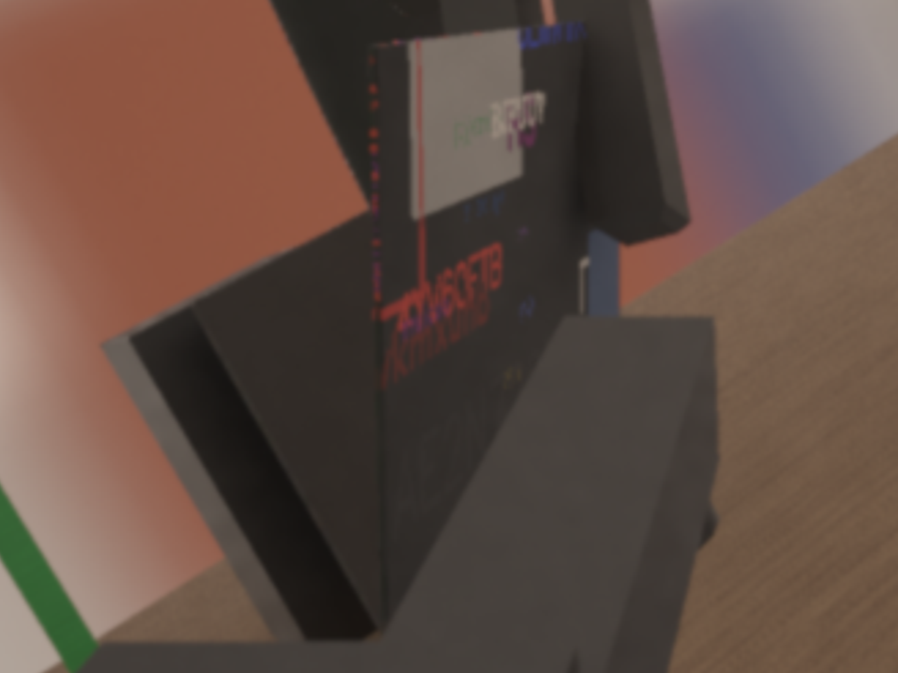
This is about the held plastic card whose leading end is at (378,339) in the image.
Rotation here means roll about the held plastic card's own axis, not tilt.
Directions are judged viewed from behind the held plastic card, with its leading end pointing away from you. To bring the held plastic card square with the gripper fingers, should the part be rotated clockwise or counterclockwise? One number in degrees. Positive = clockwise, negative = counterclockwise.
+17
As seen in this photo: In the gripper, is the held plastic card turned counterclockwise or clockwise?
Clockwise
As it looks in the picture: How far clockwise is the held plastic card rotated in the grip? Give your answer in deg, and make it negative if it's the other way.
+17
